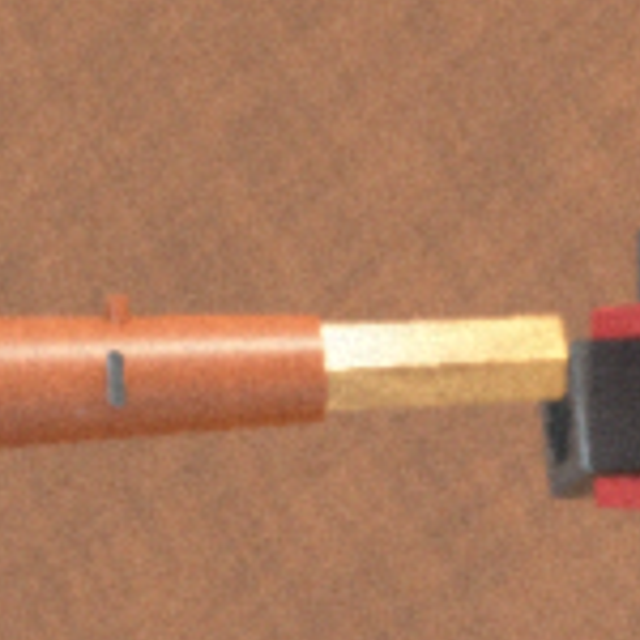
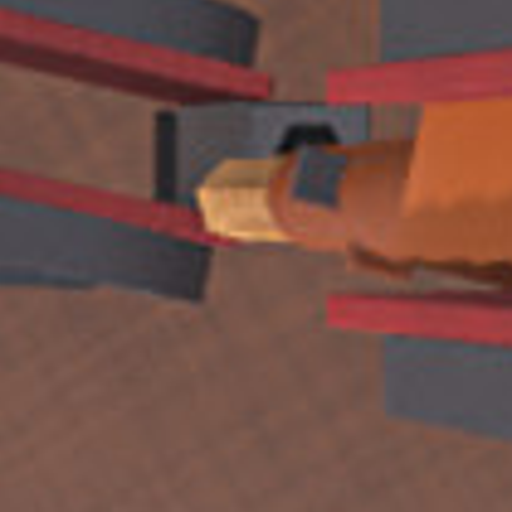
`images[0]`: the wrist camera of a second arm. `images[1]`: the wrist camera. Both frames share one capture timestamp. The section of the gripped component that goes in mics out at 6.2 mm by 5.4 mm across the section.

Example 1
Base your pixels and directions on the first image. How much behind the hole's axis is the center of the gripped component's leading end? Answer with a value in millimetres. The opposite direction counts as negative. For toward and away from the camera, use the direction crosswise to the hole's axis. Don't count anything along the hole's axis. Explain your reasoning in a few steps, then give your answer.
The first image: tip at [556, 358], hole at [558, 421]
The second image: tip at [233, 199], hole at [310, 161]
Let g be the gap along the axis, d the offset away from the first image's camera, and s the offset downward in the first image
s ≈ -4.3 mm
In the first image it looks -0.1 mm out along the axis: 0.96 g + 0.27 d = -0.1
In the second image it looks -5.9 mm out along the axis: 0.36 g + 0.9 d + 0.24 s = -5.9
Solving: g = 1.6 mm, d = -6.0 mm
Final answer: -6.0
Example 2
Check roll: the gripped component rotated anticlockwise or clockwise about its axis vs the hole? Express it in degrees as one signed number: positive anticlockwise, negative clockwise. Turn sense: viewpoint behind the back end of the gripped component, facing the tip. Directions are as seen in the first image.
-14
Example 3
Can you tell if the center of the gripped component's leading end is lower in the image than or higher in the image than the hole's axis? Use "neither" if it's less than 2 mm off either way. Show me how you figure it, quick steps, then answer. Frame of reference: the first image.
Tip at [556, 358], hole at [558, 421]
Gap along the axis ≈ 1.6 mm
Pushed straight in, it lands at [579, 357]
Its miss has a component of 63.5 px toward the top of the picture
Scale that way ≈ 14.68 px/mm
Offset = 63.5 / 14.68 = 4.3 mm
Final answer: Higher
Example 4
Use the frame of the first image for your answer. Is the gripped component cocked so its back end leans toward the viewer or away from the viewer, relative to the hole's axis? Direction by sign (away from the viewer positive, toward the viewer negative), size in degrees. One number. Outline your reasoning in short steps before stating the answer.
If it were straight, the gripped component would be seen about 75° from end-on
It's seen about 76° from end-on
Its back end leans 76 - 75 = 1° away from the viewer, so its tip points toward the viewer
Final answer: 1
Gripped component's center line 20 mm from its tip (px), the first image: [257, 371]
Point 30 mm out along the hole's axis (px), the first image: [121, 441]
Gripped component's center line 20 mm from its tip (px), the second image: [340, 199]
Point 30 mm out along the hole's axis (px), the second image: [473, 155]
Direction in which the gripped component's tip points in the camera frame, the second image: [-0.43, -0.08, 0.90]
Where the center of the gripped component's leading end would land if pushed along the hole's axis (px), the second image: [226, 199]
